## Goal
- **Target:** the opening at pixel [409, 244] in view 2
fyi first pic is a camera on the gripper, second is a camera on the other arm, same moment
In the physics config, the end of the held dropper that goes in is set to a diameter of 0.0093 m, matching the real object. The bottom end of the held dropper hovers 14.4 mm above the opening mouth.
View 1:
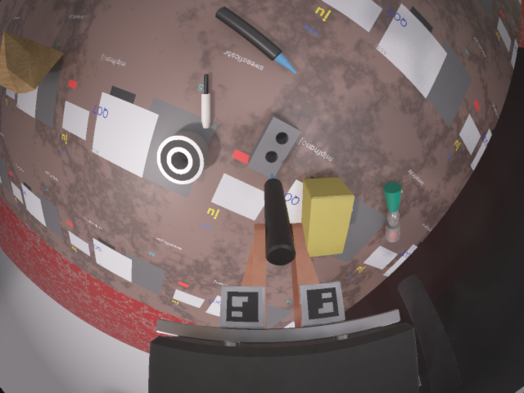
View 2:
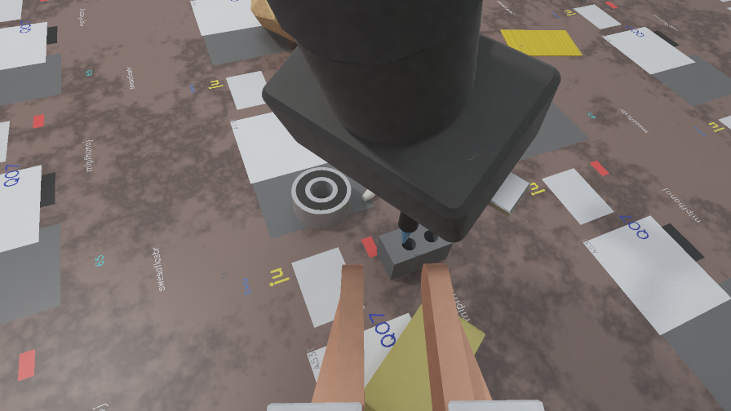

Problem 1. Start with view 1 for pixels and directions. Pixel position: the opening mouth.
(271, 156)
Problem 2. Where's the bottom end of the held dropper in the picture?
(271, 174)
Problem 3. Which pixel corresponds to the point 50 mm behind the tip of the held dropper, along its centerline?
(275, 208)
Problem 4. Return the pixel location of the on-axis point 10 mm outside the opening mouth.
(272, 160)
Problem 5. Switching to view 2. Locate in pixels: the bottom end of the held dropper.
(403, 242)
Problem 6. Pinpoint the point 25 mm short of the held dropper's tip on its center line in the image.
(408, 221)
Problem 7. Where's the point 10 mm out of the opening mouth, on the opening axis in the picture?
(411, 236)
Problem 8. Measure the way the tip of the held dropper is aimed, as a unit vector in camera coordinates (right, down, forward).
[-0.05, 0.59, 0.81]
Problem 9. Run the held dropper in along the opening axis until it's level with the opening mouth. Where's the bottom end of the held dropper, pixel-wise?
(400, 252)
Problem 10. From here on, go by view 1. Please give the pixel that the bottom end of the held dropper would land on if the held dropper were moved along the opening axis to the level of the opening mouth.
(271, 167)
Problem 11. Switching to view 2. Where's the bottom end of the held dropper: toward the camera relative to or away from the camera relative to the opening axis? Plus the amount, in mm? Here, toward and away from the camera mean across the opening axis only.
Toward, 8.7 mm
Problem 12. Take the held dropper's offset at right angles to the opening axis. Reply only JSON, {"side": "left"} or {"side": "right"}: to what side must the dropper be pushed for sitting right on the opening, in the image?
{"side": "right"}
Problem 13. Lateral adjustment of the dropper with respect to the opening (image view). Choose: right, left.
Right
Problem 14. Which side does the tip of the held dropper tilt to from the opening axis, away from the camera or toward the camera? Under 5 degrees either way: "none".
none
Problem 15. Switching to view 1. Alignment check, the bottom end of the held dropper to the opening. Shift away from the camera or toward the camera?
Toward
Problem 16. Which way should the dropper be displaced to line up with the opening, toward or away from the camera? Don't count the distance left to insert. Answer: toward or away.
toward
